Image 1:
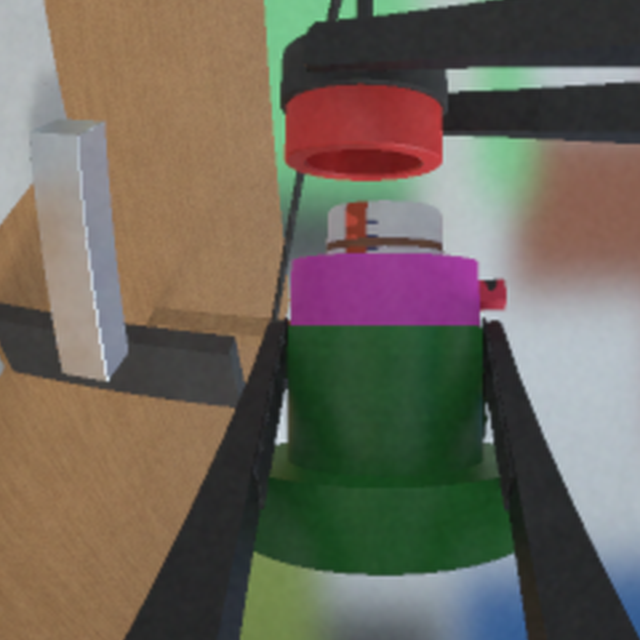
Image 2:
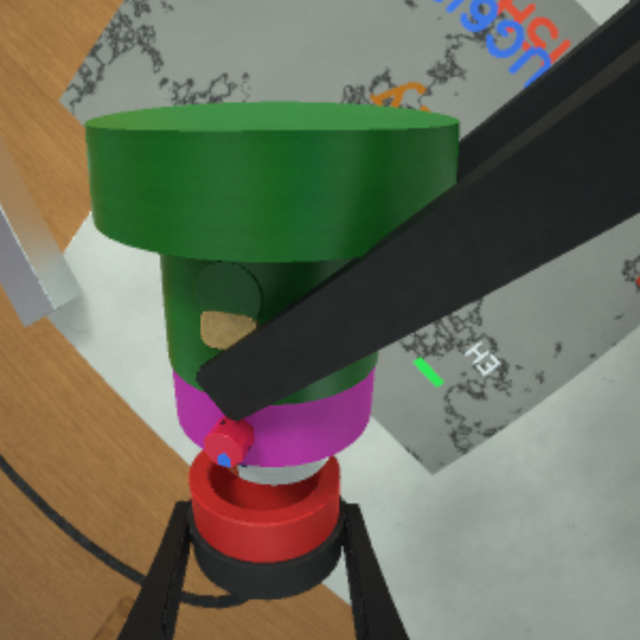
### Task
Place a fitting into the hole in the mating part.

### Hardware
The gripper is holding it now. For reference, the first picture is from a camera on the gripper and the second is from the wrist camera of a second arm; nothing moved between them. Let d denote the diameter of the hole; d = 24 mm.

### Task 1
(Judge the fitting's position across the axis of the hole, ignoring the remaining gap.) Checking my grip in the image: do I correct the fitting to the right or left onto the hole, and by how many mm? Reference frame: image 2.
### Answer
Left, 2.2 mm
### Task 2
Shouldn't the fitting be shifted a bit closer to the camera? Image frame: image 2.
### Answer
No
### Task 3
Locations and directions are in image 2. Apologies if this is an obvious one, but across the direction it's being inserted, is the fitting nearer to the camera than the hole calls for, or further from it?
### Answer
nearer
